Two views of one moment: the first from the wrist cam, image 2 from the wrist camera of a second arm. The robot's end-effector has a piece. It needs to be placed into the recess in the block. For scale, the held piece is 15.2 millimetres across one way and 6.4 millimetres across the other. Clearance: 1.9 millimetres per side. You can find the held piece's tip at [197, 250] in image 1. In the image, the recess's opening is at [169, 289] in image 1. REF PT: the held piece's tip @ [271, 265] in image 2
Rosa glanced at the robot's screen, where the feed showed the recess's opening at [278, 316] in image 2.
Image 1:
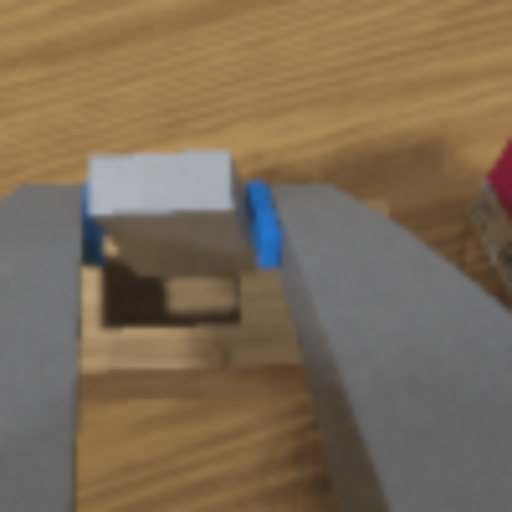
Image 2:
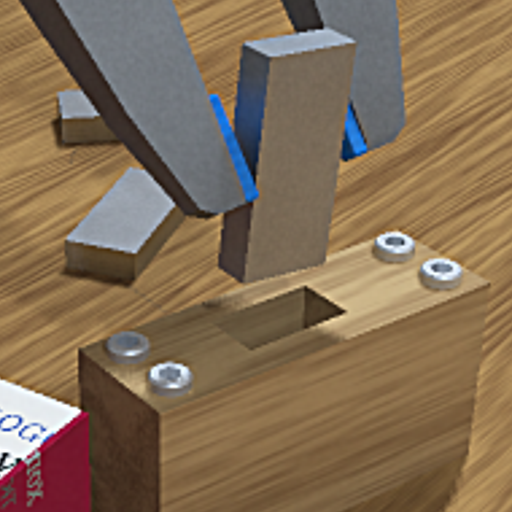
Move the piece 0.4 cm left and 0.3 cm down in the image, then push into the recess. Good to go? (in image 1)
No. Tilt the piece's top 6° right, pivoting on its tip. Then make that move, and push it straight in.
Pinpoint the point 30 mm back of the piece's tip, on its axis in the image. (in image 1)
[165, 193]
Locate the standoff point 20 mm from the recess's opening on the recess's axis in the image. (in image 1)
[163, 257]
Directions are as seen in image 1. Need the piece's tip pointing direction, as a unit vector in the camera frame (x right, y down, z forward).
[0.18, 0.40, 0.90]
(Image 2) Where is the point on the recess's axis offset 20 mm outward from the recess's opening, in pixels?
[284, 201]
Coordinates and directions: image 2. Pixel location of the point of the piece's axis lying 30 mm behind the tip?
[295, 74]
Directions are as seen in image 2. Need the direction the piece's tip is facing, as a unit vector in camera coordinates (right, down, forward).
[-0.03, 0.87, 0.49]
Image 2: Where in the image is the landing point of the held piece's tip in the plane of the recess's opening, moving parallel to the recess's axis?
[268, 332]
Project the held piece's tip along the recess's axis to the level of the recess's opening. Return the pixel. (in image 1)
[199, 269]
